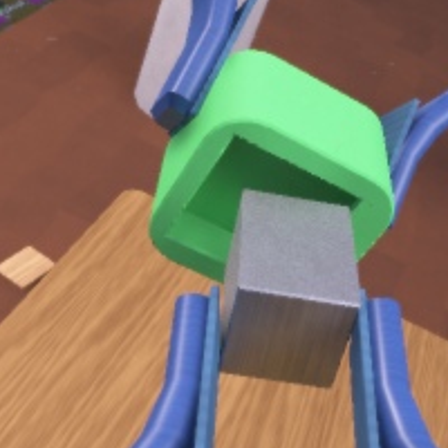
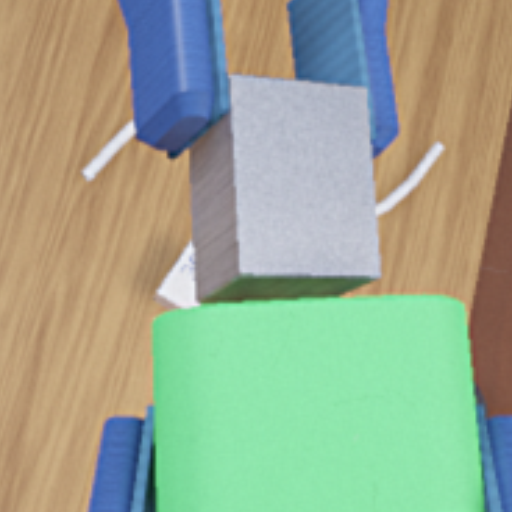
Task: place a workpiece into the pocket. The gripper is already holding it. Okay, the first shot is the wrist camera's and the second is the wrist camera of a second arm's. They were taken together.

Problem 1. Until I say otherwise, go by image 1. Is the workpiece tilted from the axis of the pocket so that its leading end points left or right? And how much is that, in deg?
left, 1.0°
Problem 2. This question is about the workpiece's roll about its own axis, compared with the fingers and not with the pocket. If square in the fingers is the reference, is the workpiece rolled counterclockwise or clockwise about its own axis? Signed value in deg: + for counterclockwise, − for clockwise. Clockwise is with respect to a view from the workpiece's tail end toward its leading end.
-10.6
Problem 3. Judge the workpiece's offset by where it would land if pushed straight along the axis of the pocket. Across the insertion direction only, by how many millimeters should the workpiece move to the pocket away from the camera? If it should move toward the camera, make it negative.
-1.0 mm
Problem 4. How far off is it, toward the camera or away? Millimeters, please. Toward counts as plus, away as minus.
-1.0 mm
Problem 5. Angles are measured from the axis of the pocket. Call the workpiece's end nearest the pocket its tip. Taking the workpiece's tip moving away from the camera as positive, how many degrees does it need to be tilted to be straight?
-1.8°
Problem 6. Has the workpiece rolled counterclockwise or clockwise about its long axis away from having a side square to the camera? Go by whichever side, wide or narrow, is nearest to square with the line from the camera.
clockwise
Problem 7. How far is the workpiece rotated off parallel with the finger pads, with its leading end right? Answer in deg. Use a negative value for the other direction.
-0.7
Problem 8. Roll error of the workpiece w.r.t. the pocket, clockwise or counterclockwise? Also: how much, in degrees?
counterclockwise, 19.4°
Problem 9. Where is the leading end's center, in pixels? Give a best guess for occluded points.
(285,238)
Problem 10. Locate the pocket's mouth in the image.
(261,218)
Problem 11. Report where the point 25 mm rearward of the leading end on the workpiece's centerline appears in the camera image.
(286,337)
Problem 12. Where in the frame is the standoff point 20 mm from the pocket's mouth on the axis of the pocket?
(257,293)
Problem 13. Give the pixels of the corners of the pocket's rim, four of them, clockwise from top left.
(234,136), (358,200), (284,288), (167,235)
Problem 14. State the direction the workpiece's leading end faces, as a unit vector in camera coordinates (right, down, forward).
[0.01, -0.58, 0.82]
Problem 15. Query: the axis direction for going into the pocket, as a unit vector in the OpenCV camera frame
[0.03, -0.60, 0.80]
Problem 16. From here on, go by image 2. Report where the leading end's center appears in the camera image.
(284,292)
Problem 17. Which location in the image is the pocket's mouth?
(319,327)
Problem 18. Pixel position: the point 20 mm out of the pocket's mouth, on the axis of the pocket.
(310,182)
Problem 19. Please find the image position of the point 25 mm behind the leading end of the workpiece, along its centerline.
(273,110)
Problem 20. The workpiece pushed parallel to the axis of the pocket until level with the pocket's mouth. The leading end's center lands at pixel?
(286,326)
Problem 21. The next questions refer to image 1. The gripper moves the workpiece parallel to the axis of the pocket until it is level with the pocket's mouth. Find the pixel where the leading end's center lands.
(285,222)
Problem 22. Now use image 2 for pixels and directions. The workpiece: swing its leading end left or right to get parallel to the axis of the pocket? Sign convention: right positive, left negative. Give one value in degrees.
0.1
